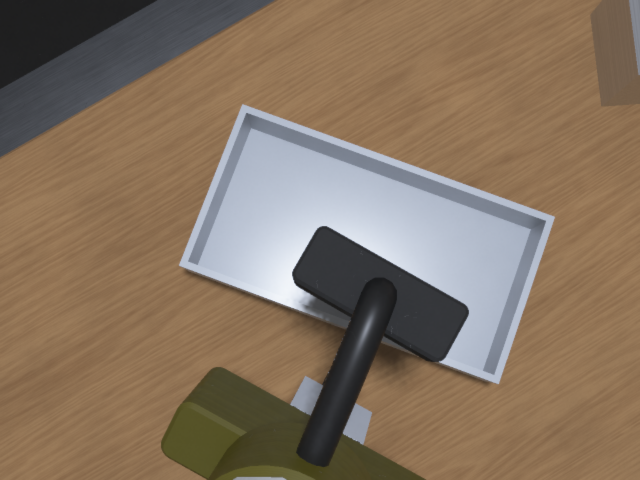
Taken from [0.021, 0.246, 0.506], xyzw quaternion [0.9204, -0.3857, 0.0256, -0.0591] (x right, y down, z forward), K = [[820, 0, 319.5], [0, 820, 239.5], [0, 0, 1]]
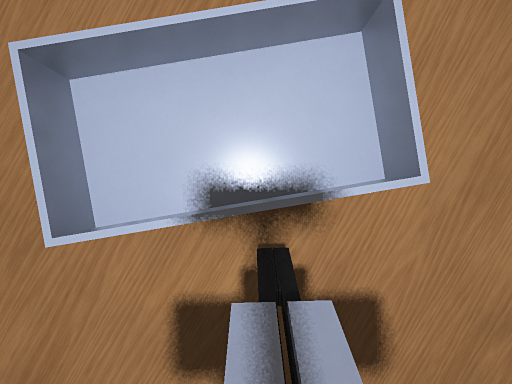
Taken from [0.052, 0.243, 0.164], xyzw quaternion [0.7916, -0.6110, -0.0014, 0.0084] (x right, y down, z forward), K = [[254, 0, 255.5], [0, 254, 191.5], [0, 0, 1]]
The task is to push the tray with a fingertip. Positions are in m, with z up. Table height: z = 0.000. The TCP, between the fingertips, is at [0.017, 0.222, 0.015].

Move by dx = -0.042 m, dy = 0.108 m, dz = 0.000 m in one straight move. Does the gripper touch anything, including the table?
No.

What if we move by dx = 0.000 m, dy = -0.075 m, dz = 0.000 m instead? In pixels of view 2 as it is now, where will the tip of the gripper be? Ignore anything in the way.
[394, 286]

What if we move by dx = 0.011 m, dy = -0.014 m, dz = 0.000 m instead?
[300, 241]

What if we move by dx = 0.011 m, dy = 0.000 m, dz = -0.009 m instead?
[276, 233]
